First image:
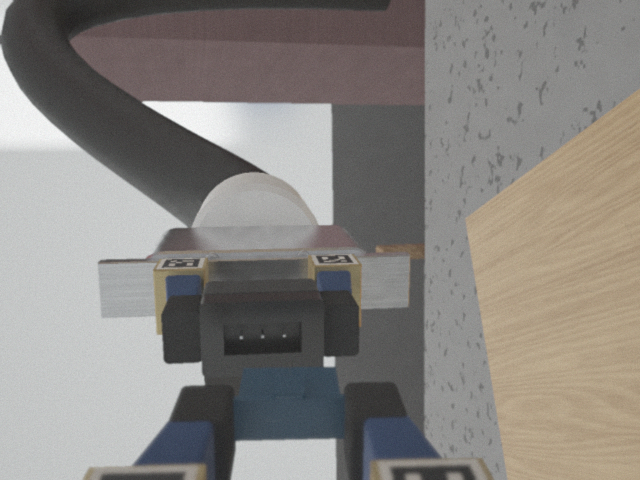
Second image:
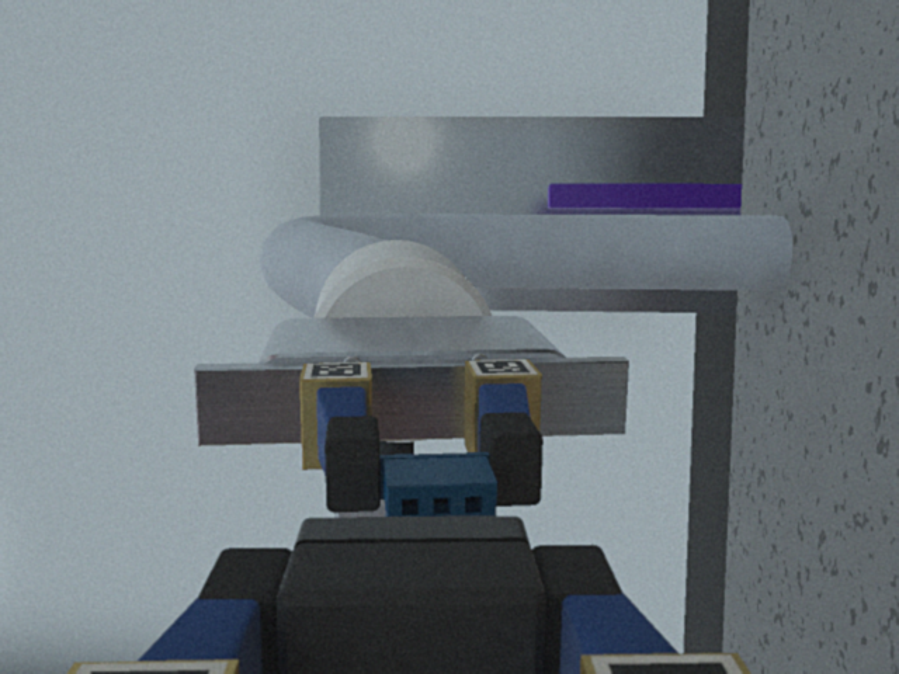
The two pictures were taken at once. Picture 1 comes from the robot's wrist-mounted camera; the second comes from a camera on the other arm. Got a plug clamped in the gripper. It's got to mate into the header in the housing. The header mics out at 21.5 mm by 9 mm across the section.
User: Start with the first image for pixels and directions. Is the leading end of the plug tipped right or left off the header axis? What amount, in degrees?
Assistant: right, 4 degrees
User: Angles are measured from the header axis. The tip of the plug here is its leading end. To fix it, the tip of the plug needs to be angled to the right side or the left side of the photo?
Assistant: It needs to be angled to the left side.
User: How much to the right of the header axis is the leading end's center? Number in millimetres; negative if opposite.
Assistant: 5
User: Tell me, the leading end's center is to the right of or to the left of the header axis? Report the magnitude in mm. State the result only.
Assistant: right, 5 mm
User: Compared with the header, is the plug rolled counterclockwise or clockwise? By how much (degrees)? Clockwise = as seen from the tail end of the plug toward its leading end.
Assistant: 0 degrees
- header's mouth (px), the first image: (263, 338)
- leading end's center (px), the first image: (289, 384)
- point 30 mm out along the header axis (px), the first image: (266, 385)
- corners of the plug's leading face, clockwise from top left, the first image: (243, 367), (335, 366), (335, 400), (244, 401)
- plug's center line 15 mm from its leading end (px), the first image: (289, 415)
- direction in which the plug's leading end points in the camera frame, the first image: [-0.05, -0.21, 0.98]
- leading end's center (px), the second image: (442, 505)
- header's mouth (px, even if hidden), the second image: (413, 582)
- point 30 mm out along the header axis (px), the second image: (413, 506)
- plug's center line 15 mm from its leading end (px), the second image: (434, 476)
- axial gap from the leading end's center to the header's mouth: 30 mm
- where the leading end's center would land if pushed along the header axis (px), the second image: (447, 581)
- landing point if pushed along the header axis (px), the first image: (282, 338)
